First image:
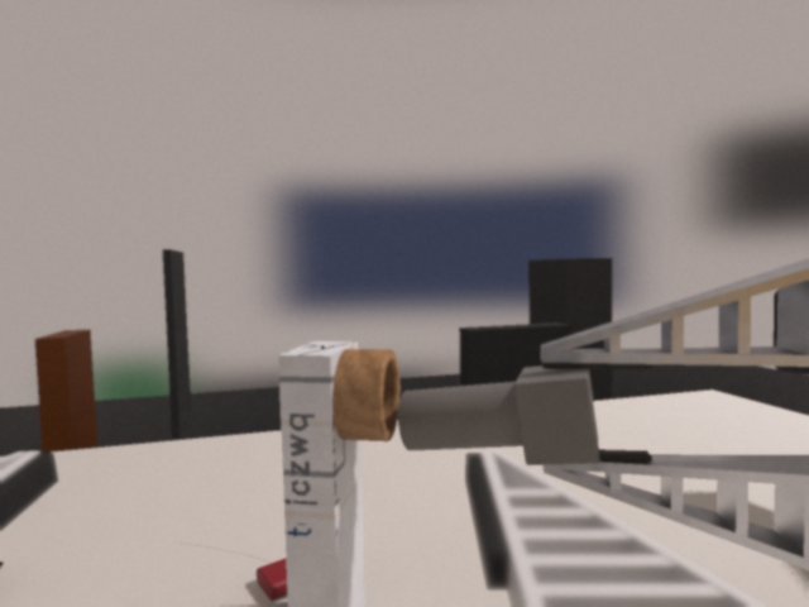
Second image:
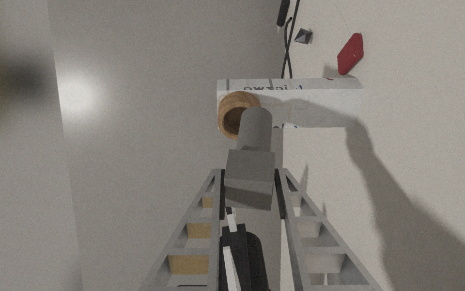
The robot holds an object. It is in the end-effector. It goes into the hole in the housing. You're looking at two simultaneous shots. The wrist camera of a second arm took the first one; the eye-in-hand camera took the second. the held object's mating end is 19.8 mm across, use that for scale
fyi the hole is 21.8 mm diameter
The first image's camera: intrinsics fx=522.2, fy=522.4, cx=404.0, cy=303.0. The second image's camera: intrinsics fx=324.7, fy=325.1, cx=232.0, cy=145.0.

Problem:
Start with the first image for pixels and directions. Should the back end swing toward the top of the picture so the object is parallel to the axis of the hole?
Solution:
No

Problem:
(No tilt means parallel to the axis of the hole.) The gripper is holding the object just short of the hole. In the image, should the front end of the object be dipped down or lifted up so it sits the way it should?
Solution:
up

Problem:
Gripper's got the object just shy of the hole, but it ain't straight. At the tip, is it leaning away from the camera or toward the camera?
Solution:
Away

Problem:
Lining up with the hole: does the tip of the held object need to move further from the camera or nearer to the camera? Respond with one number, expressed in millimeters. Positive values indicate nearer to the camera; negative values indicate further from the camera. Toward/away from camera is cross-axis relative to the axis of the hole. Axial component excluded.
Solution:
8.1

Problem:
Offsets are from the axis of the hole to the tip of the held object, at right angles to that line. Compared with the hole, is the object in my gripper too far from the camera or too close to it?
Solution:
It's too far from the camera.

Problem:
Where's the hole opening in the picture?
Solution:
[391, 394]

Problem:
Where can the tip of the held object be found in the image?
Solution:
[408, 420]

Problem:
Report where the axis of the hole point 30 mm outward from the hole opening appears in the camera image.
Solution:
[484, 396]

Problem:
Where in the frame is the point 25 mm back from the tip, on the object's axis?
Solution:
[481, 416]

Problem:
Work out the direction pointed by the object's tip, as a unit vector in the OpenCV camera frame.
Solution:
[-0.93, 0.13, 0.34]

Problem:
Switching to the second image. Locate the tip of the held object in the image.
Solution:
[256, 118]

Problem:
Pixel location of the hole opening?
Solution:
[240, 122]

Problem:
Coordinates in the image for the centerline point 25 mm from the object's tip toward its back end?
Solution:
[253, 147]

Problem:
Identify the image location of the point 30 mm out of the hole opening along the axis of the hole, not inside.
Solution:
[242, 150]

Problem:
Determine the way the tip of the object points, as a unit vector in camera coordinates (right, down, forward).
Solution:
[0.12, -0.72, 0.69]

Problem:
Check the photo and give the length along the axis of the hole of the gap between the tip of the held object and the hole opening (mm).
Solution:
4.6

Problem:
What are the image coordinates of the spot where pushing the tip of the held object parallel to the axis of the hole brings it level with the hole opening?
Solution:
[256, 114]

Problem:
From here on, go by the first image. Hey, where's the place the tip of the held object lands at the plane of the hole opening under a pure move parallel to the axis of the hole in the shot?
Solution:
[395, 420]

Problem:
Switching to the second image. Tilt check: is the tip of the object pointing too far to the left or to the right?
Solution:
right
